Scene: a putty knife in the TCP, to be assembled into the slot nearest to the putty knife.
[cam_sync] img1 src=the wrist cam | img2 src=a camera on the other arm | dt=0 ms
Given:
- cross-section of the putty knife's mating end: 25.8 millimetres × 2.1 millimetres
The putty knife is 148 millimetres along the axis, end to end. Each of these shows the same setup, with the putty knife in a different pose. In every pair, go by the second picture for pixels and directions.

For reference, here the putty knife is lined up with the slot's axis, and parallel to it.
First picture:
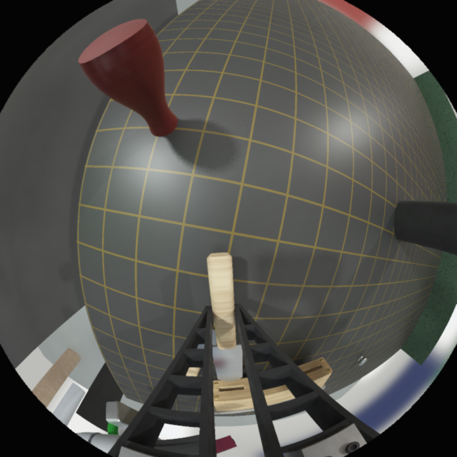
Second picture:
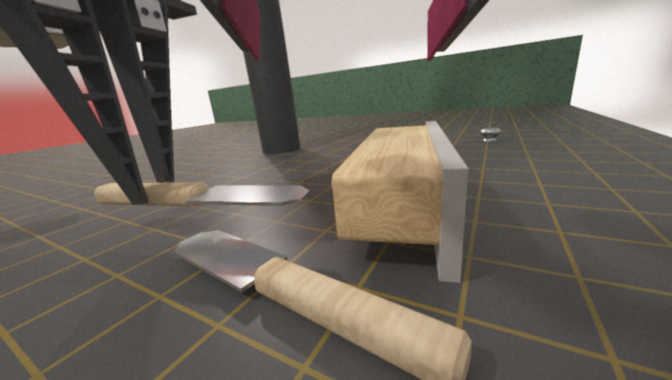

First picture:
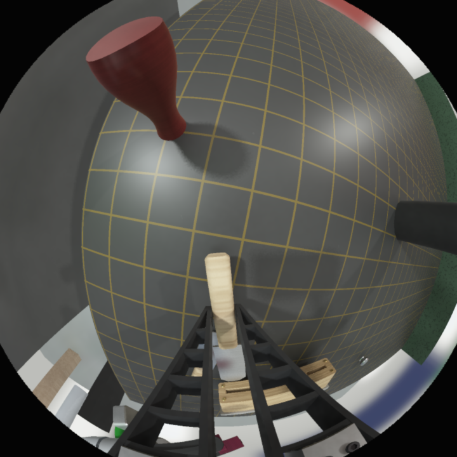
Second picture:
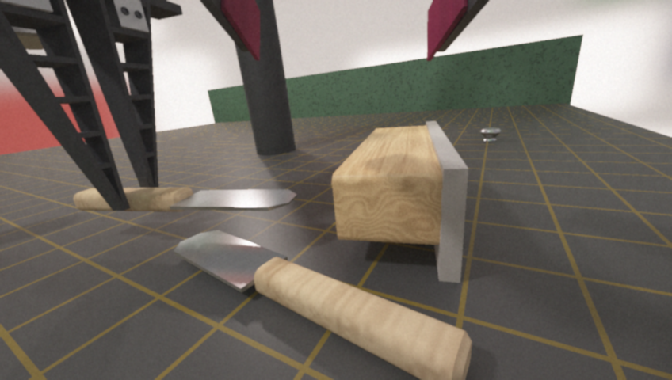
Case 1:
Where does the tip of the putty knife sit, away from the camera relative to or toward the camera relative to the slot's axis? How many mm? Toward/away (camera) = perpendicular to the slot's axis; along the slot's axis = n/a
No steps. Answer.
3.8 mm toward
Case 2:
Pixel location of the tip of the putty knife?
[293, 199]
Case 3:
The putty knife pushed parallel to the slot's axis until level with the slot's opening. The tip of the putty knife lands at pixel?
[345, 200]
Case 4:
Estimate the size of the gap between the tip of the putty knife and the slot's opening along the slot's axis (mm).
28.4

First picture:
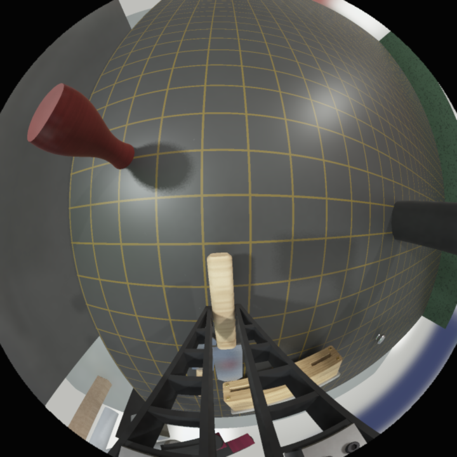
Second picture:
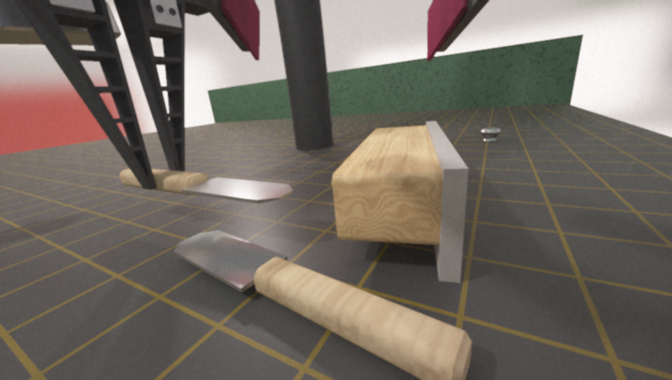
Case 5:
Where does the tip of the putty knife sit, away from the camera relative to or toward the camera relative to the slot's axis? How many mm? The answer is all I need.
6.7 mm toward
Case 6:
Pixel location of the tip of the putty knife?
[286, 194]
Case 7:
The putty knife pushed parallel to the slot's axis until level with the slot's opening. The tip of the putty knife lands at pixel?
[343, 195]
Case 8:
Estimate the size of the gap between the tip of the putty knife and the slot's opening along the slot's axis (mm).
30.8

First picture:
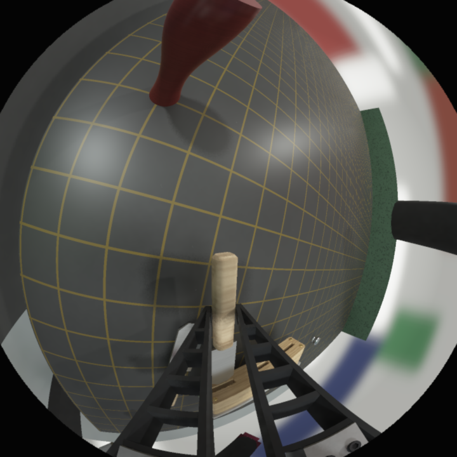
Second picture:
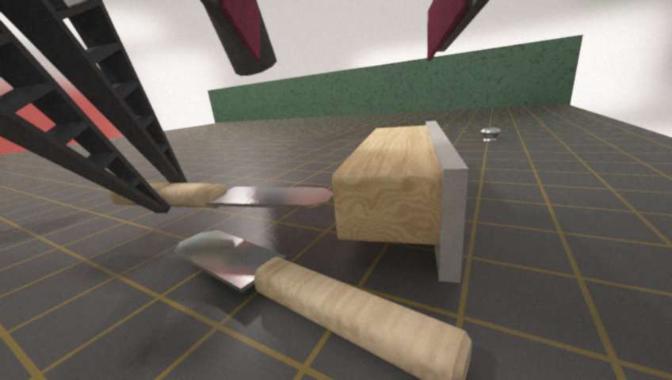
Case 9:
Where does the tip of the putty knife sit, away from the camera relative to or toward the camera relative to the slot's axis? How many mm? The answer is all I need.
0.2 mm toward
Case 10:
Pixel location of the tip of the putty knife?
[330, 197]
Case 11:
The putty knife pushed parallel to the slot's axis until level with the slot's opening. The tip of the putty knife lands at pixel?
[346, 197]
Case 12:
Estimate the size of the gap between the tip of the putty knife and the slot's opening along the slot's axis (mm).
8.6
